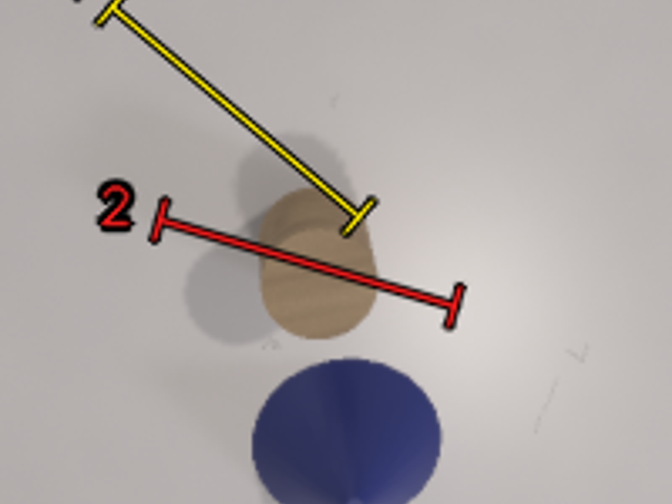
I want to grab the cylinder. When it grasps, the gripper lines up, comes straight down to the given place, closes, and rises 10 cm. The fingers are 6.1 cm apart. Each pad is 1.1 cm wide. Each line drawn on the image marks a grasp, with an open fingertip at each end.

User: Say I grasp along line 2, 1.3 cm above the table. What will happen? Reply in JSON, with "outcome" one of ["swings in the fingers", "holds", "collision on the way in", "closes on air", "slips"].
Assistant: {"outcome": "holds"}
